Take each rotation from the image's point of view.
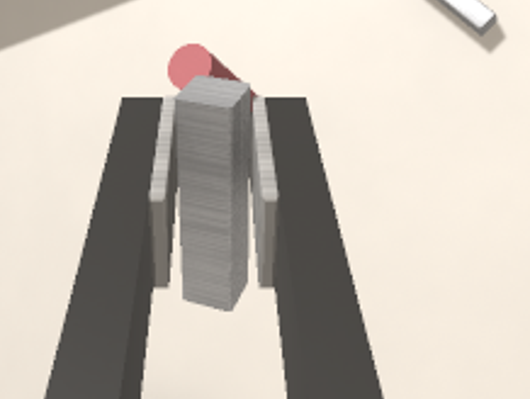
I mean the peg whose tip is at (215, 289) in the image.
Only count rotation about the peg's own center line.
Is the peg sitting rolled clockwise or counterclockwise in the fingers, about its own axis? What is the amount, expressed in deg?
clockwise, 22 degrees

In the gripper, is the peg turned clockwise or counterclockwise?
clockwise
